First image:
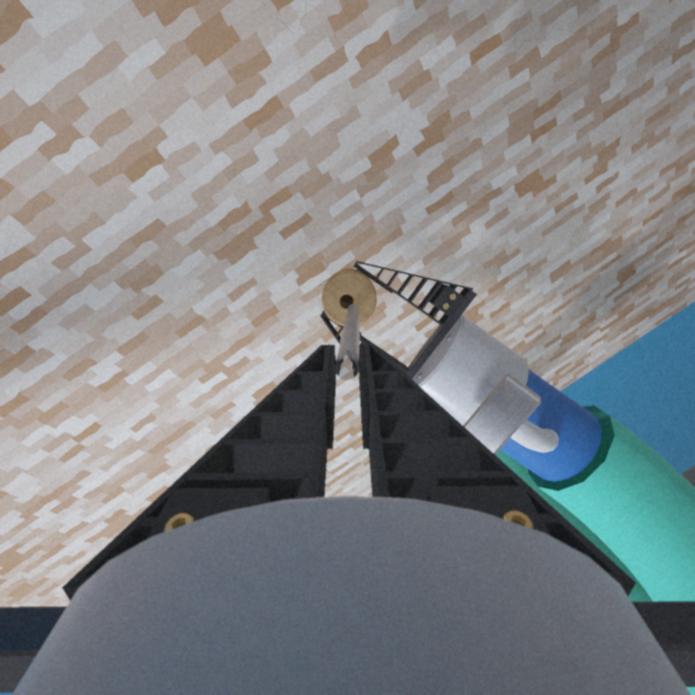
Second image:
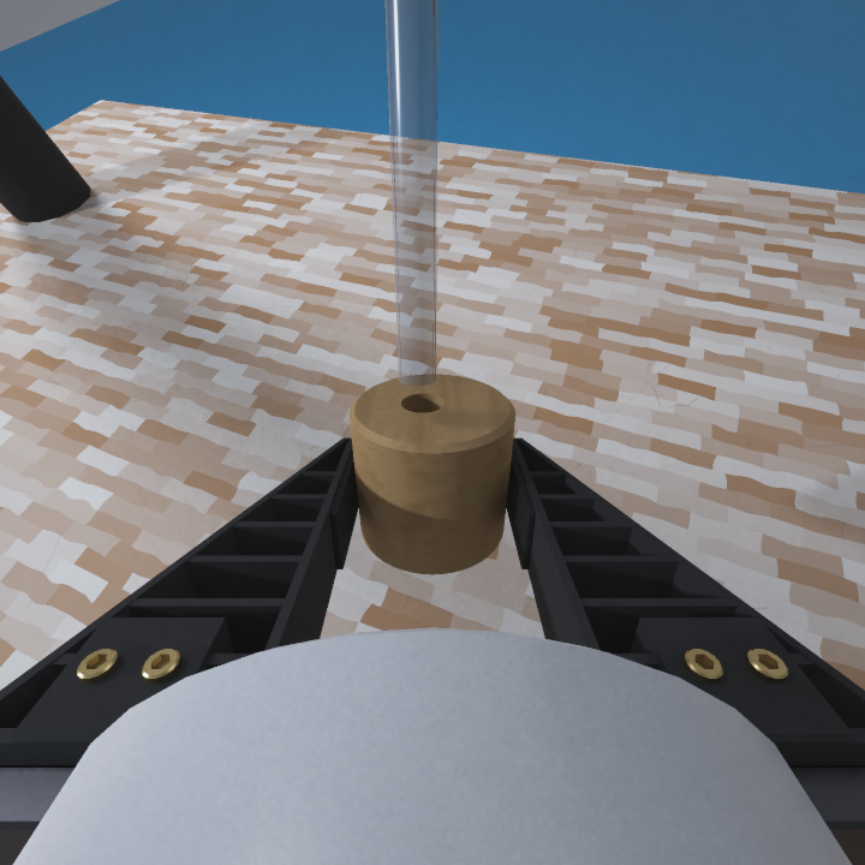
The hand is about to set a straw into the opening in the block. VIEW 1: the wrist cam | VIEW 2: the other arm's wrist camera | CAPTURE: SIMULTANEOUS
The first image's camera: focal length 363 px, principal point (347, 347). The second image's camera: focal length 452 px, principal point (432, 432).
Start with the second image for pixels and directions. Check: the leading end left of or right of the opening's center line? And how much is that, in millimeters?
Left, 1 mm
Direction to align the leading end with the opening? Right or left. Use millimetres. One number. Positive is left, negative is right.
-1
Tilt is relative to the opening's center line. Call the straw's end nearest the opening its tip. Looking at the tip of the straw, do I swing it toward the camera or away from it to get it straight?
Away
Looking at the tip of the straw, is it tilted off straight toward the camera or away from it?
Toward
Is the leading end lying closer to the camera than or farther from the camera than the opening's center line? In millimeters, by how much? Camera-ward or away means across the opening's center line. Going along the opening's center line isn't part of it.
Closer, 6 mm
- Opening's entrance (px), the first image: (346, 301)
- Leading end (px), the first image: (353, 309)
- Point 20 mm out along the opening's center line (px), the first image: (346, 306)
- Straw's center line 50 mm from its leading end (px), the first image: (352, 323)
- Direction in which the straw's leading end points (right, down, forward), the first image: [0.03, -0.24, 0.97]
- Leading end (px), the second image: (417, 378)
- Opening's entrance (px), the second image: (422, 402)
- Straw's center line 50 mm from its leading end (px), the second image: (412, 87)
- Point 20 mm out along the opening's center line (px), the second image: (421, 318)
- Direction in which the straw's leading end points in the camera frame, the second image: [0.00, 0.88, 0.47]
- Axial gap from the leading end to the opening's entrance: 9 mm
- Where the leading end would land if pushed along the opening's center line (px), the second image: (418, 415)
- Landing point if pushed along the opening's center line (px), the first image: (353, 307)
